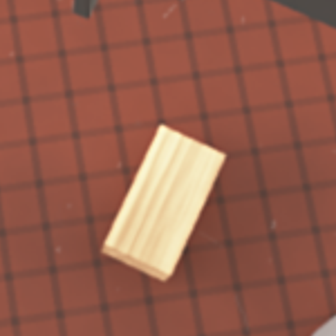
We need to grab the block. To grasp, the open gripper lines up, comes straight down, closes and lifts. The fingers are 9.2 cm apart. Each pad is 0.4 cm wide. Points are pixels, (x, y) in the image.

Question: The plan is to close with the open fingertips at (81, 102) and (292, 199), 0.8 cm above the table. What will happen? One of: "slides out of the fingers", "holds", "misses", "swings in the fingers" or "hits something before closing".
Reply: holds
